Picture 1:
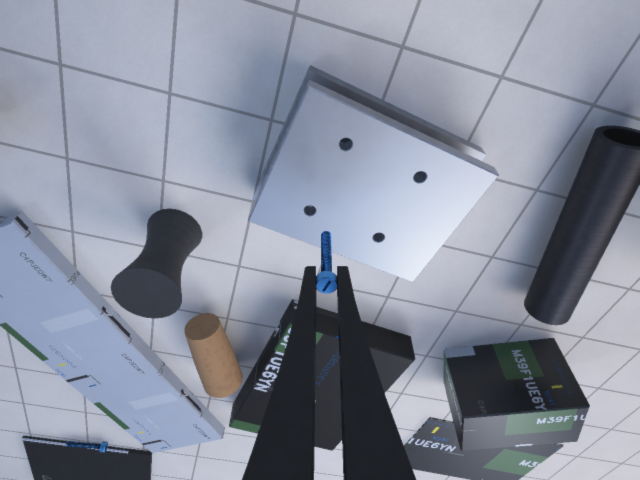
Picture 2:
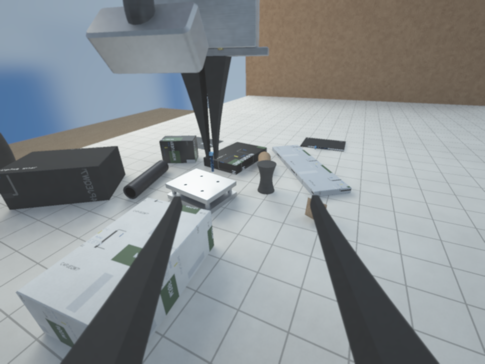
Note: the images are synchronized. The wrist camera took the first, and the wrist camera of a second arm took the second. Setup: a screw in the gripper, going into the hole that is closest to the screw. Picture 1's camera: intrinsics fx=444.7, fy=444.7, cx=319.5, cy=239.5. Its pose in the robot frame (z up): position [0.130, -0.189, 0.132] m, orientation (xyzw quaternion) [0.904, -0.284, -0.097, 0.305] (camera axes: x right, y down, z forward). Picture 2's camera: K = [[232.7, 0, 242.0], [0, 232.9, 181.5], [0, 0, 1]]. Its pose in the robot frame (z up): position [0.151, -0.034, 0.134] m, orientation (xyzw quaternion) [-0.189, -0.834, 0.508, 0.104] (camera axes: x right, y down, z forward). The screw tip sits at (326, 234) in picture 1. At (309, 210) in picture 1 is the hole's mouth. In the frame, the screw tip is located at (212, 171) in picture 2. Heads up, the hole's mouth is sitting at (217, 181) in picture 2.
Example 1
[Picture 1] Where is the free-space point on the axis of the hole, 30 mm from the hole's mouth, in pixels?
(307, 276)
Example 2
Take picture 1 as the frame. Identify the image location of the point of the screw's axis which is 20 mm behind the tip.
(326, 282)
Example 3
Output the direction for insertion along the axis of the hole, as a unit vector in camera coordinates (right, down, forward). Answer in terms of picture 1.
[0.00, -0.61, 0.80]
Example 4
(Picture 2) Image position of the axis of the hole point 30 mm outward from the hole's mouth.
(215, 155)
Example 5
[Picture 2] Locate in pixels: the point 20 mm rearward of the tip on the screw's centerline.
(211, 153)
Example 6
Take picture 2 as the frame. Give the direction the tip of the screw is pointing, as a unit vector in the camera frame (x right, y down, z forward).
[0.02, 0.89, 0.46]
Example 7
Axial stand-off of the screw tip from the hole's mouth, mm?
11 mm
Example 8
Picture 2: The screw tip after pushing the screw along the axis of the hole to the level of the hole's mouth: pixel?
(213, 181)
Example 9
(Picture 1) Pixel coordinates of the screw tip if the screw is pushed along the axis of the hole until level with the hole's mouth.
(325, 212)
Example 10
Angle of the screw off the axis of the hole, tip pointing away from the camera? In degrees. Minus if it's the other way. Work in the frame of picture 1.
0
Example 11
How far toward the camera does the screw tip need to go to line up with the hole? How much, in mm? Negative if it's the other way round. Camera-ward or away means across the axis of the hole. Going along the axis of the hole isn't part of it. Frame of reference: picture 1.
1
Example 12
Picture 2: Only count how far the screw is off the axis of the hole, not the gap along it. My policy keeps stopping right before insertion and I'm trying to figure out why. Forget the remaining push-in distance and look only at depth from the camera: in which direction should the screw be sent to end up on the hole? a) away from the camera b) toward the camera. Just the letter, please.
b
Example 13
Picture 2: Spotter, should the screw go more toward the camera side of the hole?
Yes
